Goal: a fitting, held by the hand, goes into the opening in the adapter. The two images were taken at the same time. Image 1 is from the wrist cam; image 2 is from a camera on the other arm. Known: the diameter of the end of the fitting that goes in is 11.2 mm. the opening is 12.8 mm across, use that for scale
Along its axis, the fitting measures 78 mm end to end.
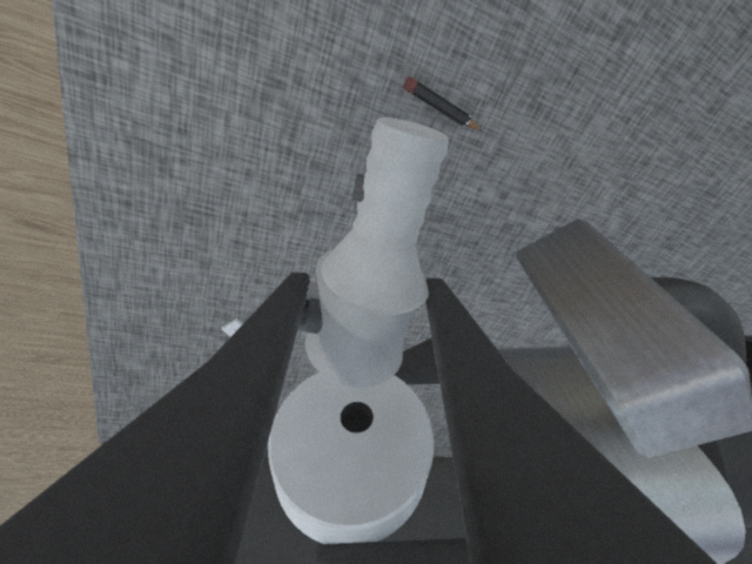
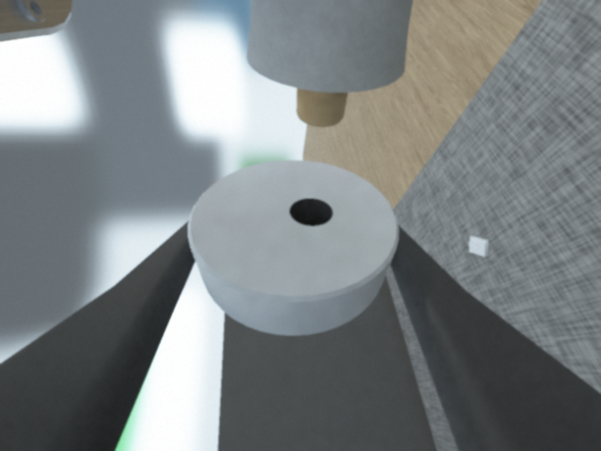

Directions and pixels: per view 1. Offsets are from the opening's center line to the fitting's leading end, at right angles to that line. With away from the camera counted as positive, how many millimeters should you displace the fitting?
-1 mm
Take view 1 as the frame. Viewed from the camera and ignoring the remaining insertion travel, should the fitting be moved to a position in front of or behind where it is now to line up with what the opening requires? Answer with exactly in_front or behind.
in_front
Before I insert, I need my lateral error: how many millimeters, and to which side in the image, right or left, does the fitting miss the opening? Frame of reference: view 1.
3 mm, left
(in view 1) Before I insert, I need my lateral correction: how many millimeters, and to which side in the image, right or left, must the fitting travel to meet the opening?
3 mm, right
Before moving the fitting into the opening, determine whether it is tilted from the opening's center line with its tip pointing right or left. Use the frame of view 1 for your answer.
Left
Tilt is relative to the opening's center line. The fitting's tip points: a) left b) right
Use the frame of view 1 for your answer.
a
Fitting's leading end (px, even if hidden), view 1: [348, 369]
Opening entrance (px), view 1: [356, 416]
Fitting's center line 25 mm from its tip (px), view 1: [363, 314]
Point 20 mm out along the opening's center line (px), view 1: [357, 383]
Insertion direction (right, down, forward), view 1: [-0.06, 0.83, 0.56]
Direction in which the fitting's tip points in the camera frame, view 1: [-0.22, 0.82, 0.54]
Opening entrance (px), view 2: [311, 211]
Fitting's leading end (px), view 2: [319, 114]
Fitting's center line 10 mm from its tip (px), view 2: [324, 69]
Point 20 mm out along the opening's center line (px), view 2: [316, 147]
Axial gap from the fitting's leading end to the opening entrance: 27 mm
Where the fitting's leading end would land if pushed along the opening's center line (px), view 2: [312, 204]
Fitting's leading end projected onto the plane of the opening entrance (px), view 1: [348, 415]
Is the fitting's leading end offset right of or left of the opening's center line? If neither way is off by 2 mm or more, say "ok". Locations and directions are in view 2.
ok
